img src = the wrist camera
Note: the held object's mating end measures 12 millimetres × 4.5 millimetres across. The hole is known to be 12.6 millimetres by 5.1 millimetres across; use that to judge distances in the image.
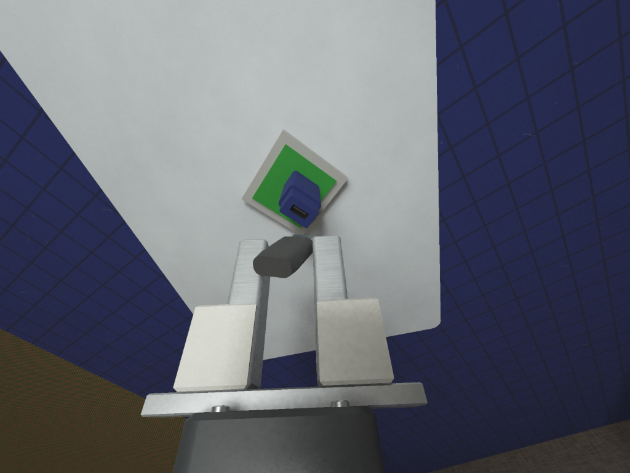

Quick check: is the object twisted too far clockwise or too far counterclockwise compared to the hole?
counterclockwise

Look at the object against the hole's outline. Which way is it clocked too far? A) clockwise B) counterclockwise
B

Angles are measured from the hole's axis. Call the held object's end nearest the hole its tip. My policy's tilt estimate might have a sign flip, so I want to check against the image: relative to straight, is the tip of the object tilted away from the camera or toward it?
The tip is tilted away from the camera.

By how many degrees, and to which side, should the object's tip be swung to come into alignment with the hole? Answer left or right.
18 degrees, left

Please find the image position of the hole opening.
[299, 212]

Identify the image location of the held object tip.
[304, 238]

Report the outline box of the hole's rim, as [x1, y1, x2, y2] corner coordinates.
[289, 204, 309, 219]

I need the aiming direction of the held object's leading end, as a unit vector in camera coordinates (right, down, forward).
[0.27, -0.26, 0.93]

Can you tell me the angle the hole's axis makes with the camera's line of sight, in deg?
24°

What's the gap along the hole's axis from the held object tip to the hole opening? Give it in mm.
35 mm

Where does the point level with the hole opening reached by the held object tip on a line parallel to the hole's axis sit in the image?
[305, 212]

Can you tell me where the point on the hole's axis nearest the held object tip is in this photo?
[296, 238]
